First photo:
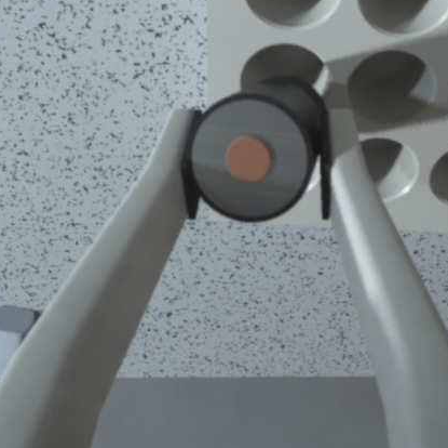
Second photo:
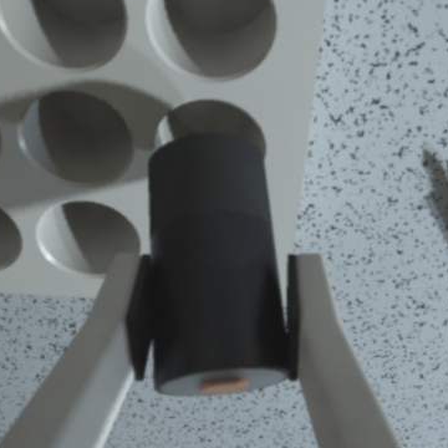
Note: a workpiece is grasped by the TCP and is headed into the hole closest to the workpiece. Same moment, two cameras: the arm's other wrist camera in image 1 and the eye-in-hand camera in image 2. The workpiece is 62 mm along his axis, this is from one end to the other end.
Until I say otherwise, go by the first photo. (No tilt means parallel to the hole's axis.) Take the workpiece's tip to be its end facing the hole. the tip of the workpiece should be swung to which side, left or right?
left

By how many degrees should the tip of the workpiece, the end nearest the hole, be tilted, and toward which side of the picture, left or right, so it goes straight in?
8° to the left

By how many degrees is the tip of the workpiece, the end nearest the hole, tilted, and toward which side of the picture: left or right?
8° to the right

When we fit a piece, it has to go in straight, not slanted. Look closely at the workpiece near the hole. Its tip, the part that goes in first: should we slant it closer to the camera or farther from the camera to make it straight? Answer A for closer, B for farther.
A

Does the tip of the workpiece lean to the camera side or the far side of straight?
It leans to the far side, by 26°.

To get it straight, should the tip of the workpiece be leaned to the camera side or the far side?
Lean it 26° to the camera side.

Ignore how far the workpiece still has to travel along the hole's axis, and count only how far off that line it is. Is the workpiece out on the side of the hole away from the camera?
Yes

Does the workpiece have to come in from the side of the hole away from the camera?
Yes
